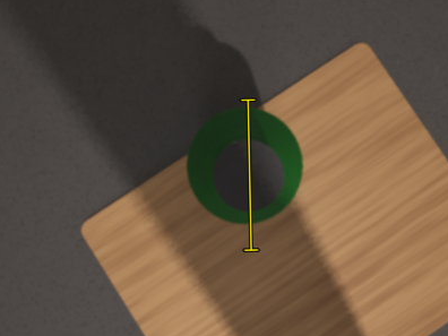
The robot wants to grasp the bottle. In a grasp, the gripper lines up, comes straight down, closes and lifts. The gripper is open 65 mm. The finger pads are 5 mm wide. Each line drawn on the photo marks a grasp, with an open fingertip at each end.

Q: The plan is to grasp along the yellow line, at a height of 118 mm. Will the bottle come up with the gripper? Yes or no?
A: Yes
